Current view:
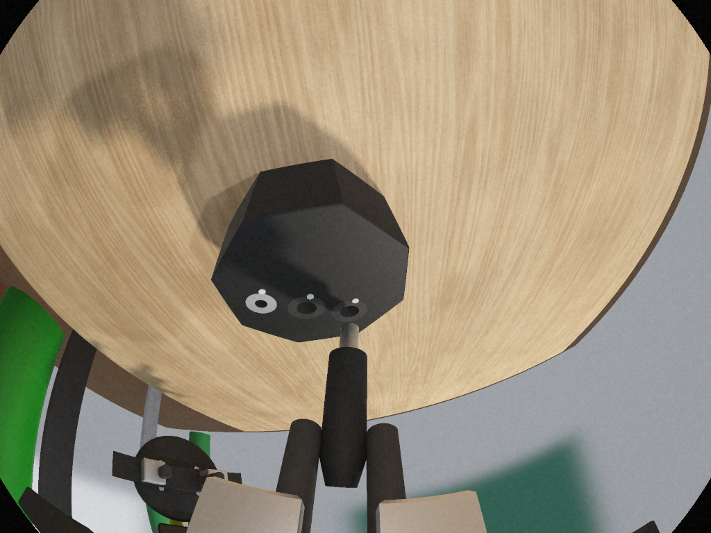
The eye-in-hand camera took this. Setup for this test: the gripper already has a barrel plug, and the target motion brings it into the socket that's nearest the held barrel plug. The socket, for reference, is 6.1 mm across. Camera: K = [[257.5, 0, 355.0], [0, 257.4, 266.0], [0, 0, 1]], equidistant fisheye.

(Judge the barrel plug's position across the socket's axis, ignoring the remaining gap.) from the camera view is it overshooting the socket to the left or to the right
to the left
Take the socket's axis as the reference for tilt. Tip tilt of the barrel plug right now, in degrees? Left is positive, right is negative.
-10°
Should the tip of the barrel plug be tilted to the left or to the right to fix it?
The tip should be tilted to the left.
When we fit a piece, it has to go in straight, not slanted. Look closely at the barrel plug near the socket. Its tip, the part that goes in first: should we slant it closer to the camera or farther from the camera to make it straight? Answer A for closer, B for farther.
A
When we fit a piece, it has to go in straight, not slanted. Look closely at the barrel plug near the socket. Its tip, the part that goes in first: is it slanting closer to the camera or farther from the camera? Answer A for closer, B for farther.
B
